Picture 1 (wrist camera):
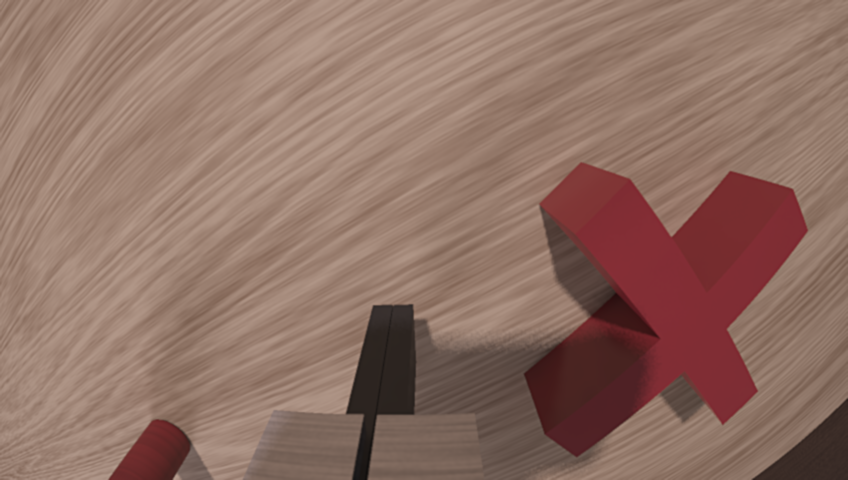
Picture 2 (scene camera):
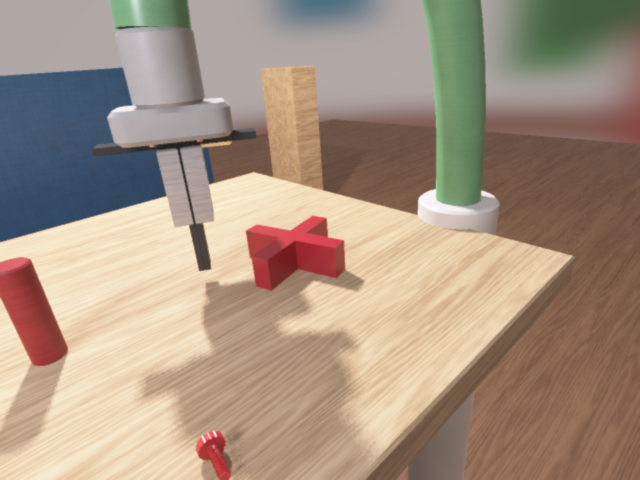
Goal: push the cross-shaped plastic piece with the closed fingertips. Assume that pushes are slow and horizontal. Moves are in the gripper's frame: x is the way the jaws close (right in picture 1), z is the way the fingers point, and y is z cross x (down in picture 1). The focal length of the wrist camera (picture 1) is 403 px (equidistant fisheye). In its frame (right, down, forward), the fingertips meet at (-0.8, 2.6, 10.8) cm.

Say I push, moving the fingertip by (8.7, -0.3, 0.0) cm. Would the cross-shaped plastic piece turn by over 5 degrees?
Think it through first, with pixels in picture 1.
The push goes from (395, 333) to (679, 305).
In picture 1, it goes mostly right.
The center of mass is at (669, 310).
The push's line passes through the center of mass.
Pushing right, through the center of mass, slides it with almost no turn.
Answer: No.
